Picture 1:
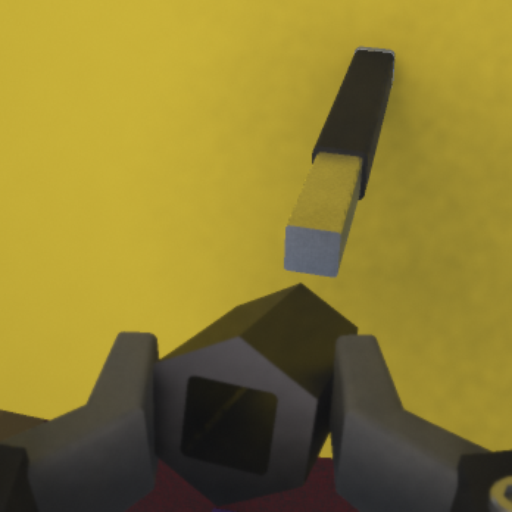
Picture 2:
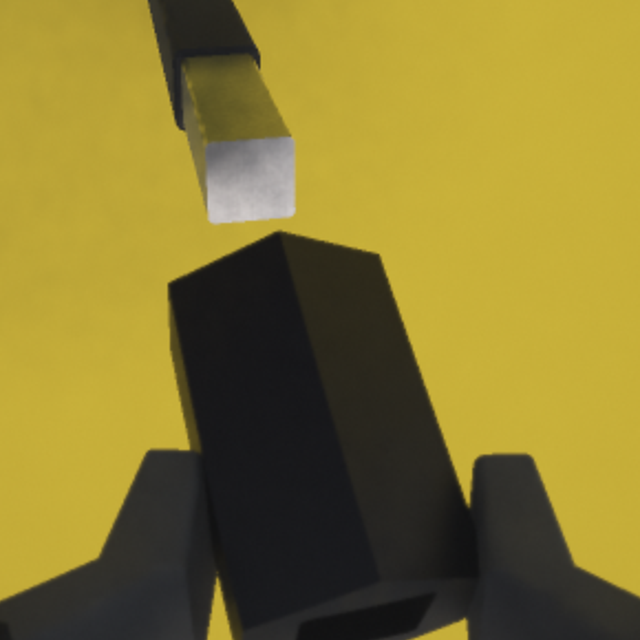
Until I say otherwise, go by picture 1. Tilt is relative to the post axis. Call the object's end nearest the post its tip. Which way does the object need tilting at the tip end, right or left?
Left
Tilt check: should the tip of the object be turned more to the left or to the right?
left
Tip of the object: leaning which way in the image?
Right
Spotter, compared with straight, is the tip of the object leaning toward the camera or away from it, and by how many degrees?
Away from the camera, 24°
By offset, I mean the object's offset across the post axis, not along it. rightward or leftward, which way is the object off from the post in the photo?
rightward
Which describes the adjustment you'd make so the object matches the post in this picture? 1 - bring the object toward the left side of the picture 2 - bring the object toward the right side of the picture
1
